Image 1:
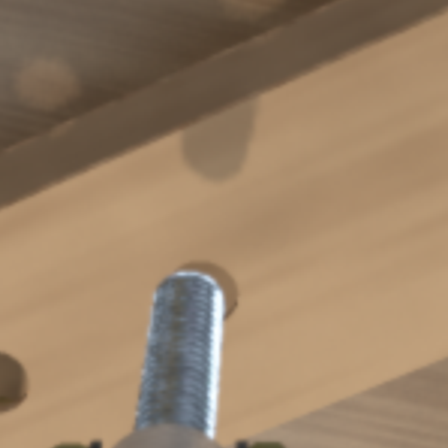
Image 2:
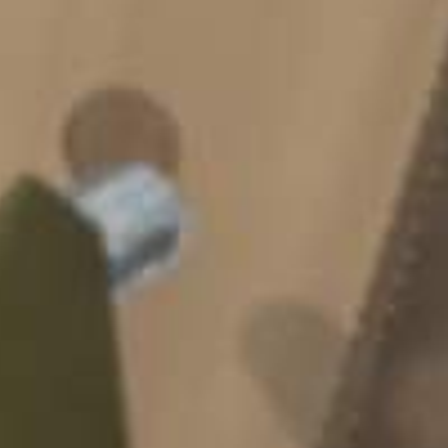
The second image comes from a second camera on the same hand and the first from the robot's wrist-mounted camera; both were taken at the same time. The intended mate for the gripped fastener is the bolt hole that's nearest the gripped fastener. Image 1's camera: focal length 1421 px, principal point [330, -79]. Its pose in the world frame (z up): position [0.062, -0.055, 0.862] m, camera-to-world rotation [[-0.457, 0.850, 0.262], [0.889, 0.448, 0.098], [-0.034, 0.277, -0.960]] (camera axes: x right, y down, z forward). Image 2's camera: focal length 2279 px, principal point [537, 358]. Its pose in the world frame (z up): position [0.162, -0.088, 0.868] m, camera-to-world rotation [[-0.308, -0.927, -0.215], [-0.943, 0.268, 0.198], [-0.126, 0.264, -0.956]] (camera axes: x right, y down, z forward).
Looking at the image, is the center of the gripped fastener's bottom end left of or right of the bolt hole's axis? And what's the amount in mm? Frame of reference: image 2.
right, 3.6 mm
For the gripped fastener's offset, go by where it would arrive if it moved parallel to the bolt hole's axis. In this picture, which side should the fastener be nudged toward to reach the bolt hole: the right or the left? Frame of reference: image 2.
It should be nudged toward the left.
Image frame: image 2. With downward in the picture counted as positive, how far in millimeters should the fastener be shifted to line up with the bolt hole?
-3.2 mm
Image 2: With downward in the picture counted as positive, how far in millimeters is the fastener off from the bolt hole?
+3.2 mm
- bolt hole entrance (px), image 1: [202, 294]
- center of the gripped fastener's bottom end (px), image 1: [188, 299]
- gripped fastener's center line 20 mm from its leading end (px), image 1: [175, 419]
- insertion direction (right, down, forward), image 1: [0.03, -0.28, 0.96]
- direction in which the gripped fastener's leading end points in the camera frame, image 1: [-0.03, -0.33, 0.94]
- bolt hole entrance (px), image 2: [121, 146]
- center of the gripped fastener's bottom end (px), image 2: [134, 219]
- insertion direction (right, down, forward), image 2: [0.13, -0.26, 0.96]
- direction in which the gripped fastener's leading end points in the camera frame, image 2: [0.21, -0.26, 0.94]
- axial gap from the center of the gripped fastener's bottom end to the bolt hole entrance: 9.2 mm
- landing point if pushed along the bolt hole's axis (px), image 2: [172, 193]
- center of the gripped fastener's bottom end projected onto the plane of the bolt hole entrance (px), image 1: [199, 257]
